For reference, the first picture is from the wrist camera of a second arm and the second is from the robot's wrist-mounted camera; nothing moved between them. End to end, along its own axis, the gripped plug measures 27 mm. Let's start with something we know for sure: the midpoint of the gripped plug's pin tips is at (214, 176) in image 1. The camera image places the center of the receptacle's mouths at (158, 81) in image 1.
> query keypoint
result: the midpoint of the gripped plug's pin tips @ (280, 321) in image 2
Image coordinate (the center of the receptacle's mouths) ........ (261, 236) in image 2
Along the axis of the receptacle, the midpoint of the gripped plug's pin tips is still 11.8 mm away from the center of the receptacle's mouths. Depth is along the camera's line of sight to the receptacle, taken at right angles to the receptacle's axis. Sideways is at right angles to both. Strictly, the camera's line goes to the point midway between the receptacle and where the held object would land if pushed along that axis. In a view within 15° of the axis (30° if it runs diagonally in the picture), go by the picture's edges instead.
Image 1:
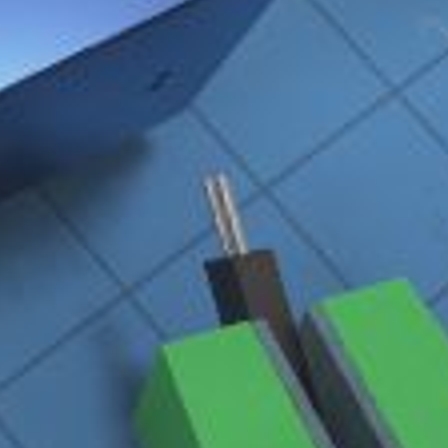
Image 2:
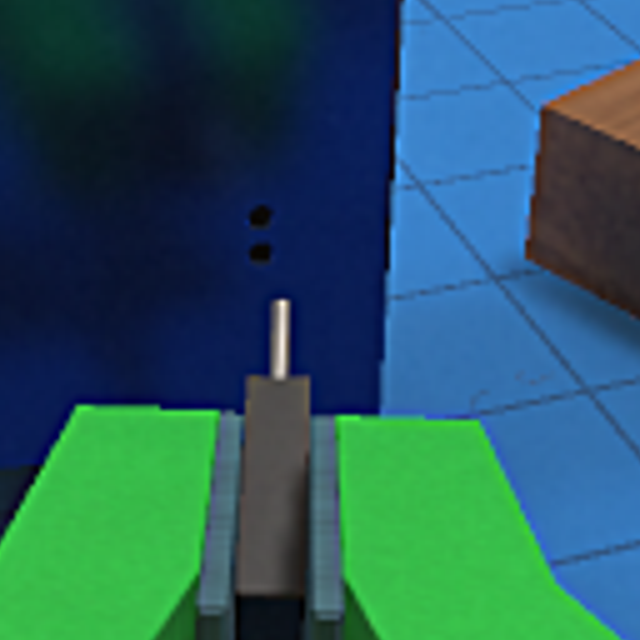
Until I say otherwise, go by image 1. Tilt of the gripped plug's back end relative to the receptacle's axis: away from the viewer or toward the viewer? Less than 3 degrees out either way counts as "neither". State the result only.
Away

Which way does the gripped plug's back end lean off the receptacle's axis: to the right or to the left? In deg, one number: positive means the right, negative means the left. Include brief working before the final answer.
Tip at (214, 176)
10 mm back along its center line: (241, 268)
If it were straight, that would be at (266, 258)
The difference has a component of 26.7 px to the left
At about 9.71 px/mm, that's 26.7 / 9.71 = 2.7 mm
Its back end leans asin(2.7 / 10) = 16° that way, so its tip points to the right
So: -16
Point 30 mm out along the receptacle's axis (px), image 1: (314, 324)
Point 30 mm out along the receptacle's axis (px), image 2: (331, 467)
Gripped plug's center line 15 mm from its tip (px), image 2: (275, 480)
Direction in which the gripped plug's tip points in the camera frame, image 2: [0.06, -0.78, 0.62]
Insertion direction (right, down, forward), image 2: [-0.13, -0.60, 0.79]
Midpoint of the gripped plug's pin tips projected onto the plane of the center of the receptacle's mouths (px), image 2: (256, 240)
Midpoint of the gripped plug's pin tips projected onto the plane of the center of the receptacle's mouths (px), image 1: (155, 84)
